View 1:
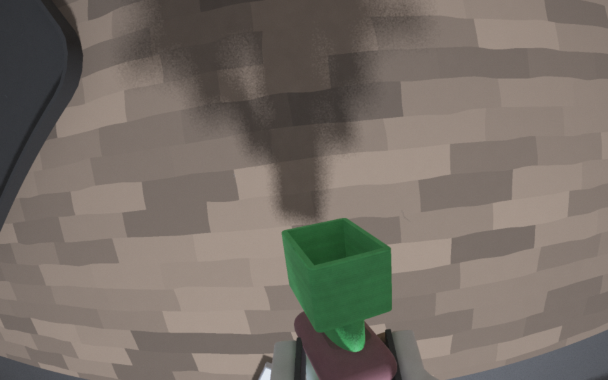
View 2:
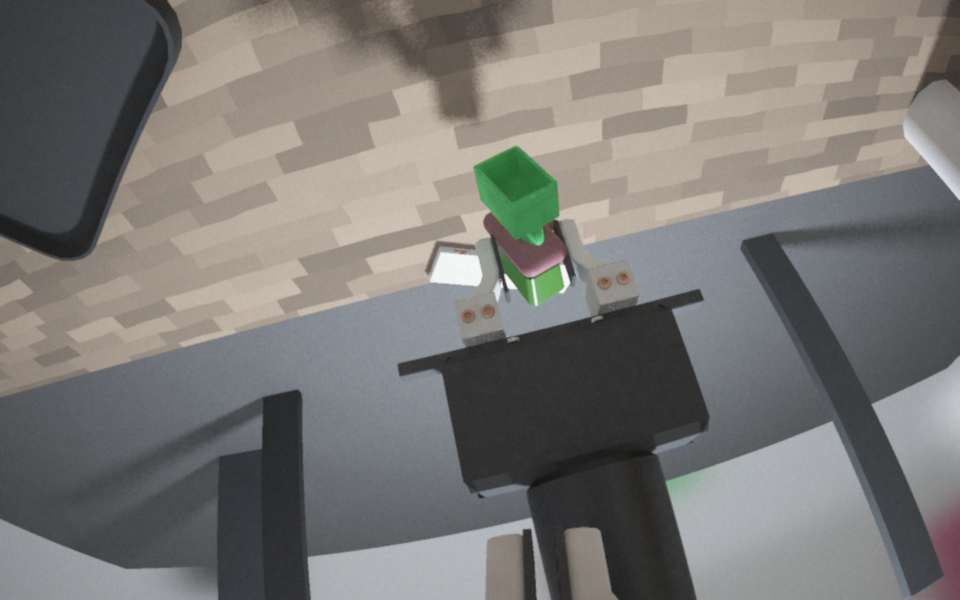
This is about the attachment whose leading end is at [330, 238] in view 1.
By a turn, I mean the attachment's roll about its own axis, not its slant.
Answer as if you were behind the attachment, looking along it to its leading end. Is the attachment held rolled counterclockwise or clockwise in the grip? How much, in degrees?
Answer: clockwise, 19.5°
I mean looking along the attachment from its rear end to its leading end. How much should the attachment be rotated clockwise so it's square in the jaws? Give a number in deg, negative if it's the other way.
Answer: -19.5
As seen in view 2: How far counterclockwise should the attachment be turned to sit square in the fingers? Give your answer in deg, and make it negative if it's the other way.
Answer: -19.5
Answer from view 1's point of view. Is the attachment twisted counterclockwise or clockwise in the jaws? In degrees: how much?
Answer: counterclockwise, 19.5°
